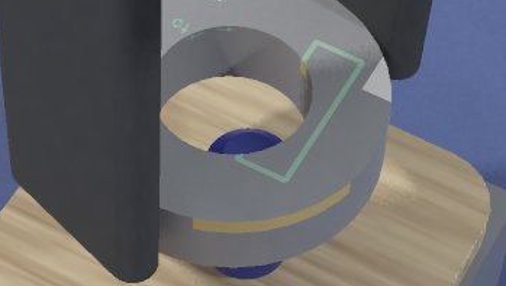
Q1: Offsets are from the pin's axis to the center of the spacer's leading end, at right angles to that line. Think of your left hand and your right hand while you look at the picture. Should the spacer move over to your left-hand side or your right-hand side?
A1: It should move over to the right-hand side.
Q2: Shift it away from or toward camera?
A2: Toward
